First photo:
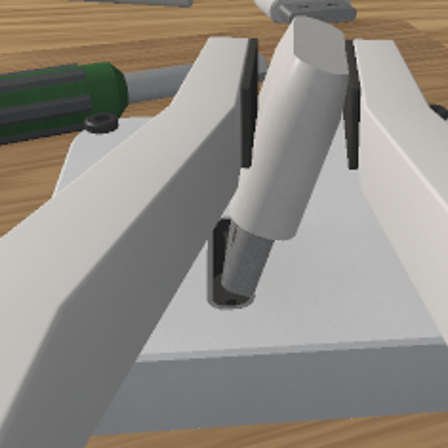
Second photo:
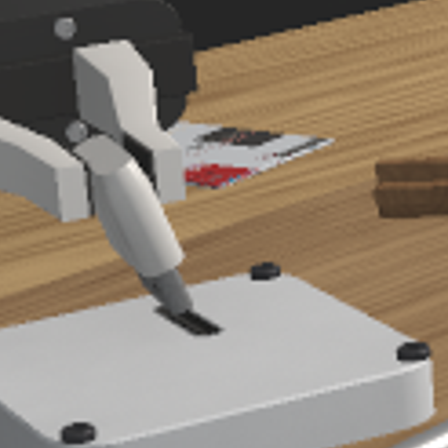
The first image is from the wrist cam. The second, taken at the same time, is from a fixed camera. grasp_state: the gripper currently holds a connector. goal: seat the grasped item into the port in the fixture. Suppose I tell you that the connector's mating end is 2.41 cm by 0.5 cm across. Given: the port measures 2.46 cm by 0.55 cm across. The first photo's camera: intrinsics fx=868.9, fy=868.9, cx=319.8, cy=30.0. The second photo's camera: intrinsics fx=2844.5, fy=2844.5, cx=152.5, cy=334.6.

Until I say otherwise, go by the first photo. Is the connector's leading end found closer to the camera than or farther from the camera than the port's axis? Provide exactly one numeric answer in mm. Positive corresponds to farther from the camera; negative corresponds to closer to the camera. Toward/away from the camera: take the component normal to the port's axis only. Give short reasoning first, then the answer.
The first photo: leading end at (242, 250), port at (229, 258)
The second photo: leading end at (168, 295), port at (187, 319)
Let g be the gap along the axis, d the offset away from the first photo's camera, and s the offset to the right in the first photo
s ≈ 1.9 mm
In the first photo it looks 1.2 mm out along the axis: 0.84 g + 0.54 d = 1.2
In the second photo it looks 5.6 mm out along the axis: 0.95 g - 0.29 d - 0.11 s = 5.6
Solving: g = 4.6 mm, d = -4.9 mm
=> -4.9
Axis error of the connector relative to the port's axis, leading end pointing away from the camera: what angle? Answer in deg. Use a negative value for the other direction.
0
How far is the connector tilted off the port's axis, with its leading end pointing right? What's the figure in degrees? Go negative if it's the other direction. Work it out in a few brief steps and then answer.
Leading end at (242, 250)
30 mm back along its center line: (308, 74)
If it were straight, that would be at (240, 65)
The difference has a component of 67.8 px right
At about 7.02 px/mm, that's 67.8 / 7.02 = 9.7 mm
Its top leans asin(9.7 / 30) = 19° that way, so its leading end points left
=> -19
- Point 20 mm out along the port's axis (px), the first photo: (228, 144)
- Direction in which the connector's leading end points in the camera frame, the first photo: [-0.34, 0.91, 0.25]
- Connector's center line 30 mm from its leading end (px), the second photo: (111, 175)
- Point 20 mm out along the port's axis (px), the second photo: (178, 229)
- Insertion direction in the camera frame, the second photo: [0.10, 0.94, 0.31]
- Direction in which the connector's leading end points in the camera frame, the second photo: [0.39, 0.83, 0.41]
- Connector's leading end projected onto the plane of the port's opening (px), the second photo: (170, 316)
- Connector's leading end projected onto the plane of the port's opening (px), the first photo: (242, 276)
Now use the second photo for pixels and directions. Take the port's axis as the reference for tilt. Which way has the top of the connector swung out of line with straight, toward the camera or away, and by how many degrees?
Toward the camera, 7°
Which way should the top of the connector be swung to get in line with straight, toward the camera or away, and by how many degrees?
Away from the camera, 7°
